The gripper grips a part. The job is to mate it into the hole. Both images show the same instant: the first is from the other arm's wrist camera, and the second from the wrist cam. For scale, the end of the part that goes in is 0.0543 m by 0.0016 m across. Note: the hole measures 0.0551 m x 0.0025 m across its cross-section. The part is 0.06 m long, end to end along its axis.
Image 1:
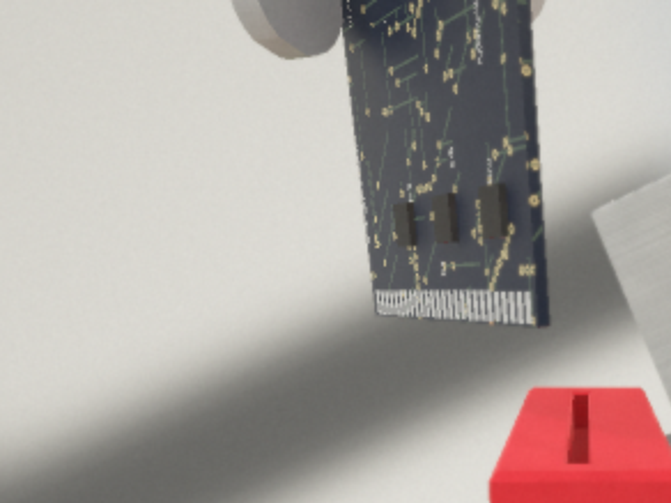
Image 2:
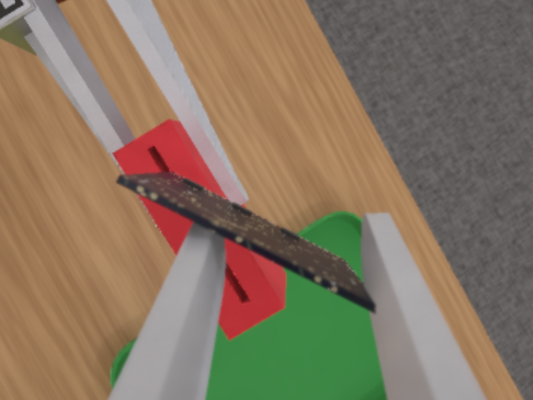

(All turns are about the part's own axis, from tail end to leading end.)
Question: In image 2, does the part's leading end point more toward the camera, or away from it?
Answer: away

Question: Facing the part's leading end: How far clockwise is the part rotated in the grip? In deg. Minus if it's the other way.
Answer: -28

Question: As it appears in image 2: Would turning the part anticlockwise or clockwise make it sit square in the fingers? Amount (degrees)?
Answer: 28 degrees anticlockwise
